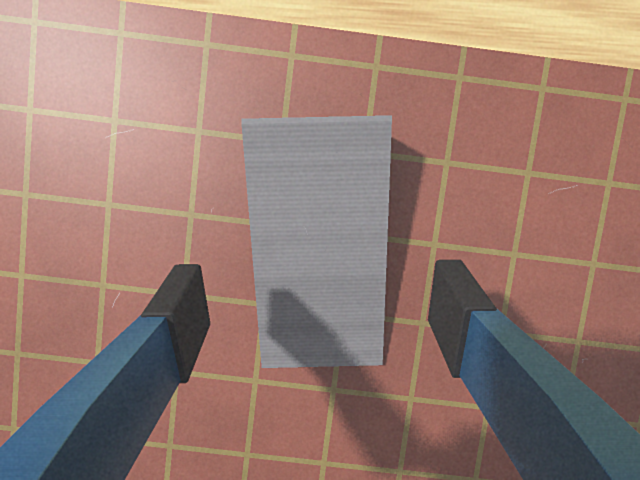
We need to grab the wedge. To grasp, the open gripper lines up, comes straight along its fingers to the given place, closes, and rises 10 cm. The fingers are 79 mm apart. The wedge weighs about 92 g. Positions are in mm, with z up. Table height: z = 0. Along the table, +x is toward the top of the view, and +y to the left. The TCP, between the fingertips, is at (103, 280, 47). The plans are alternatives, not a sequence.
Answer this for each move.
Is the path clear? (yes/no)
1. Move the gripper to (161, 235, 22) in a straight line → no
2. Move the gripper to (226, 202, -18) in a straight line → no
